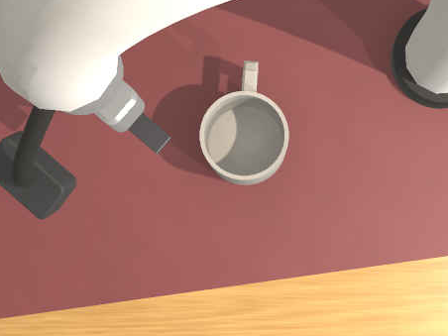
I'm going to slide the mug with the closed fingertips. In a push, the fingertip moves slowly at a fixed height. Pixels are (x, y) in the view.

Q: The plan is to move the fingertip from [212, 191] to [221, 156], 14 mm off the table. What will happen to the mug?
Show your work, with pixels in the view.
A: In the view, it goes mostly up.
The center of mass is at [245, 133].
The push's line passes left of the center of mass.
Pushing up, left of the center of mass, turns it clockwise.
Answer: It slides, and turns clockwise by about 10° (seen from above).
